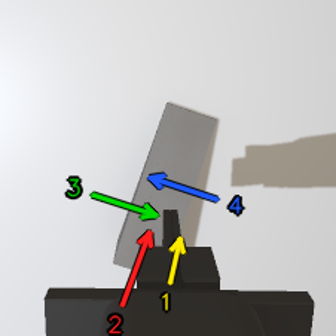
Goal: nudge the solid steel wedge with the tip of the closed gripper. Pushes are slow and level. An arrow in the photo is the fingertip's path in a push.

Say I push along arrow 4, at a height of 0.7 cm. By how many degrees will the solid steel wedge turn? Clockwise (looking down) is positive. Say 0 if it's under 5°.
-36

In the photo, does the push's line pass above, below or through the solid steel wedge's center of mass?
Above it

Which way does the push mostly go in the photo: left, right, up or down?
left

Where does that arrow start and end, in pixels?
From (216, 199) to (150, 177)
